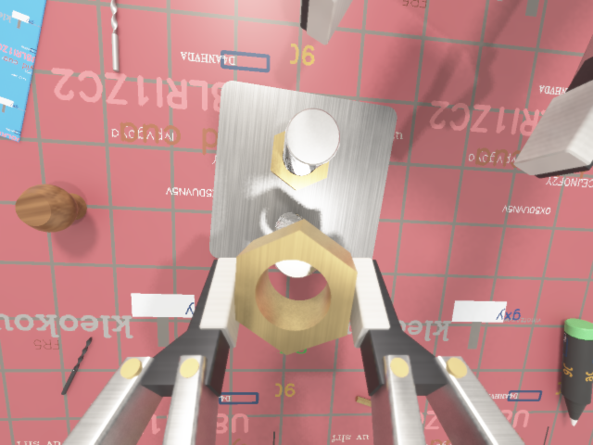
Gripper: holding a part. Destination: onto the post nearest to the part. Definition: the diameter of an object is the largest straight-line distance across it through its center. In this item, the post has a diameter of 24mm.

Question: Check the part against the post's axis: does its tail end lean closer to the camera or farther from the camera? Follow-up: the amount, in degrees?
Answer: 1° farther
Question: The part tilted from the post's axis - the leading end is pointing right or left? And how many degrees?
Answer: 10° right
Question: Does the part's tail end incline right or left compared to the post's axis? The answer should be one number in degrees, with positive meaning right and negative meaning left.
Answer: -10
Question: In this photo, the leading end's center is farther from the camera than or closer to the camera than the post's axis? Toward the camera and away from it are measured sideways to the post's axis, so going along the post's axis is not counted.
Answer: farther
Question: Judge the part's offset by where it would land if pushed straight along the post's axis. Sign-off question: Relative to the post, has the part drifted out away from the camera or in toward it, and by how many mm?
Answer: Out away from the camera, 4.4 mm
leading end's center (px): [298, 272]
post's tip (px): [297, 253]
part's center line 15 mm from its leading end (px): [294, 289]
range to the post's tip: 11.2 cm
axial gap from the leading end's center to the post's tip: 11.7 mm
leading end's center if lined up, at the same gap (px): [299, 261]
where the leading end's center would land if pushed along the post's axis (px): [296, 264]
